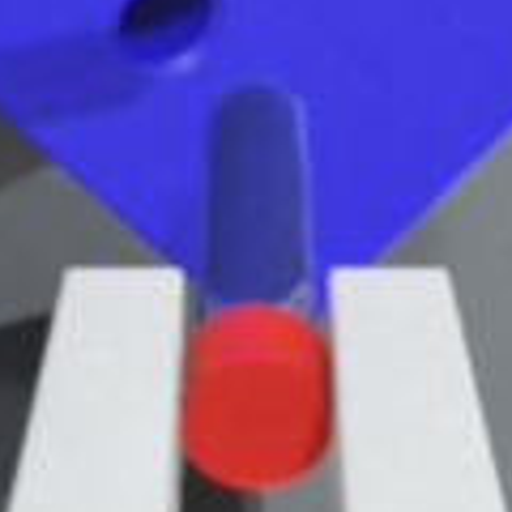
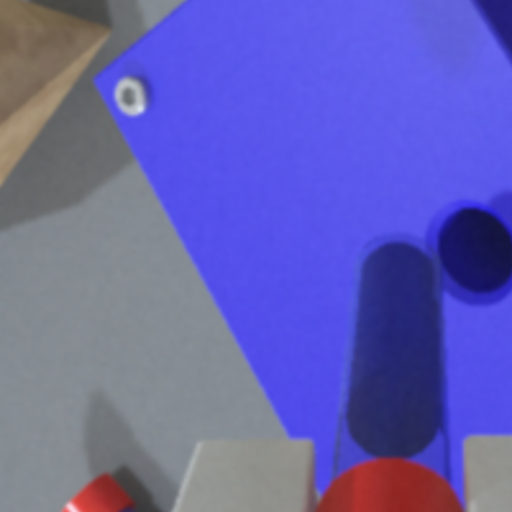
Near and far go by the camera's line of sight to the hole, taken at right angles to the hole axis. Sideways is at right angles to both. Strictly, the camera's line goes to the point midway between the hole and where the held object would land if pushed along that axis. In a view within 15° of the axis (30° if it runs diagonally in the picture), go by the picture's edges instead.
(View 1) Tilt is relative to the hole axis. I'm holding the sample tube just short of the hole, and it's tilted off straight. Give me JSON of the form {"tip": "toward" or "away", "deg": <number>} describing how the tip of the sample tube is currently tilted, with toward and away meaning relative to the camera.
{"tip": "away", "deg": 22}
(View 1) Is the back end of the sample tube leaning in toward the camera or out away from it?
toward
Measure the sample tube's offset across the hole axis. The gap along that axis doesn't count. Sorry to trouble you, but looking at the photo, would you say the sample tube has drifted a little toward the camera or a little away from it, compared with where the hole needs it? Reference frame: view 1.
away
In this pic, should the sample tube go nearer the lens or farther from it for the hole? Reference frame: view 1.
Nearer
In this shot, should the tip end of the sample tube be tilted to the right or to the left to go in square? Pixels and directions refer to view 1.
It should be tilted to the left.
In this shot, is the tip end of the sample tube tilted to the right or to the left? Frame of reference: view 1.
It's tilted to the right.
